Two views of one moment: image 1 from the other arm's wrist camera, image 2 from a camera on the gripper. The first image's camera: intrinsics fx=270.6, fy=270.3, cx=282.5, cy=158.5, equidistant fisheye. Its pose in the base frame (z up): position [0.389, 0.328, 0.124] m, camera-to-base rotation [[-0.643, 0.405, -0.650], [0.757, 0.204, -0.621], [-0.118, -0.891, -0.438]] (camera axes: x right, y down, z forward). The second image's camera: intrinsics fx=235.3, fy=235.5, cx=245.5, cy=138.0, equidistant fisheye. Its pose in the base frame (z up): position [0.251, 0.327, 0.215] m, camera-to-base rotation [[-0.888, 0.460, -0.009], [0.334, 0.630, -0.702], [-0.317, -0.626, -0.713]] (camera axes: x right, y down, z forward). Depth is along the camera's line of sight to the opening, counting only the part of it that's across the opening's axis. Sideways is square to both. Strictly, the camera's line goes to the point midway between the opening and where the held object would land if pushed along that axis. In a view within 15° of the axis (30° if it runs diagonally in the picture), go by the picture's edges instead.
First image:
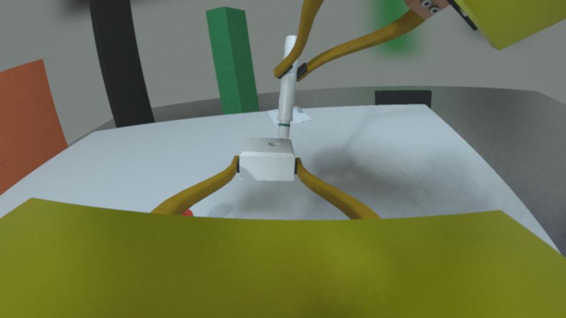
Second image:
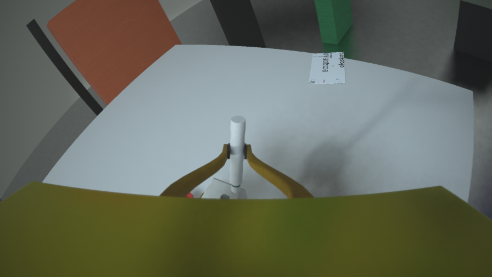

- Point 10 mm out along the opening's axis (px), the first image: [275, 127]

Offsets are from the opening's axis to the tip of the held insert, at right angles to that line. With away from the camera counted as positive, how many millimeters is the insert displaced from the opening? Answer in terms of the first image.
9.3 mm

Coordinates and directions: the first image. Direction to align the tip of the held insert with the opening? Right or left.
Left

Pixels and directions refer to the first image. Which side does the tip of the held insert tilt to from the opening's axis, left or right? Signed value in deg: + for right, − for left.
-3
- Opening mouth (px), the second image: [224, 197]

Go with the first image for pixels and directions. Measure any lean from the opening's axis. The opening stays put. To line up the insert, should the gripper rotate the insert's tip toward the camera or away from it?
Rotate the tip 17° away from the camera.

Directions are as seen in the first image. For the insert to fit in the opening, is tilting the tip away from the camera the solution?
Yes
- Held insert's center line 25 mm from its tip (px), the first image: [287, 97]
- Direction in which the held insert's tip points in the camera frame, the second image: [-0.05, 0.81, 0.59]
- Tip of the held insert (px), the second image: [235, 190]
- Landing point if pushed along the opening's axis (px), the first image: [283, 139]
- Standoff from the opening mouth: 1.5 mm
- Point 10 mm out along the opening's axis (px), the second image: [222, 192]
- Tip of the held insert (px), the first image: [283, 137]
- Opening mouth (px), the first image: [274, 144]
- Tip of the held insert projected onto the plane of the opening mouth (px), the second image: [236, 190]

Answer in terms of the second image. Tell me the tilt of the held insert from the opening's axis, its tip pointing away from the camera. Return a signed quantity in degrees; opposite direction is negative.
-9

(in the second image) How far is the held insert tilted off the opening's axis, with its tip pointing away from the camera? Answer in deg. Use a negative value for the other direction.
-9
